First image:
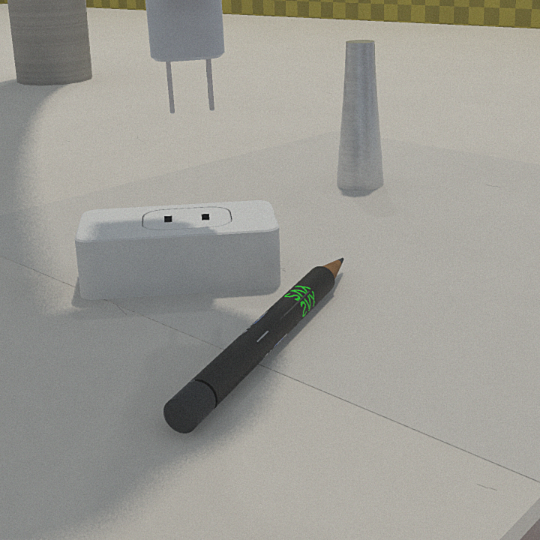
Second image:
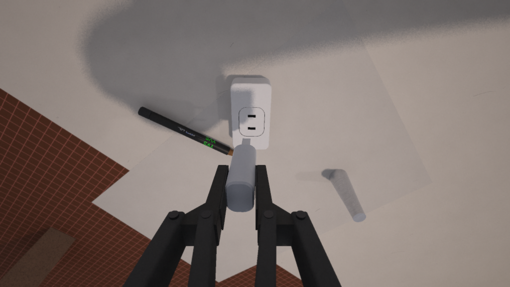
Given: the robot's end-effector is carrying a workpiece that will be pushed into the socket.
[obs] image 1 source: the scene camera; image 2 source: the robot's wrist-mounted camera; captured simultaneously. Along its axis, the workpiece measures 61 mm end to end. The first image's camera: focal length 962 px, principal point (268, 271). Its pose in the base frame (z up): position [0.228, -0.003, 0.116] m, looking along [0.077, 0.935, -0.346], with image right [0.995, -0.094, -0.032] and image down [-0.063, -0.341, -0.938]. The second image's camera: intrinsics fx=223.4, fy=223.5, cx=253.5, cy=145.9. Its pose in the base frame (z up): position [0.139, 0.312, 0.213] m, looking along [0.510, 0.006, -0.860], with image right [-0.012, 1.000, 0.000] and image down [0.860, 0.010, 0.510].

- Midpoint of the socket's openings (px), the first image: (186, 218)
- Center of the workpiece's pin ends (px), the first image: (192, 110)
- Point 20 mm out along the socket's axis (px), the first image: (183, 160)
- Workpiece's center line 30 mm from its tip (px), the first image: (184, 15)
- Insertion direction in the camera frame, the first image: [0.03, 0.94, 0.35]
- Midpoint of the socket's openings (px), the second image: (251, 122)
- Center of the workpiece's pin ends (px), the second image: (246, 146)
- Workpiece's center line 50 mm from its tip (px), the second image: (241, 186)
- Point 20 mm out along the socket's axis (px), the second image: (251, 132)
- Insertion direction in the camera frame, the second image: [0.00, -0.51, 0.86]
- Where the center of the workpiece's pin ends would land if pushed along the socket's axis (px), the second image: (247, 126)
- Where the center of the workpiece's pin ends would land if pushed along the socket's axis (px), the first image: (198, 220)
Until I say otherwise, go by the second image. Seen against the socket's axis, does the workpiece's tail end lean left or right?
Left
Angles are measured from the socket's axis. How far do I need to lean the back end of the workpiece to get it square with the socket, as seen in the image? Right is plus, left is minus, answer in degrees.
2.4°
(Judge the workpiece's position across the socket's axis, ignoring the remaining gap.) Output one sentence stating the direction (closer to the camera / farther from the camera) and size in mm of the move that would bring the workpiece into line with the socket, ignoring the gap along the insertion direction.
Move it 4 mm closer to the camera.
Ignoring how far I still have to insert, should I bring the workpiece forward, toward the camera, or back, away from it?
I should bring it forward.
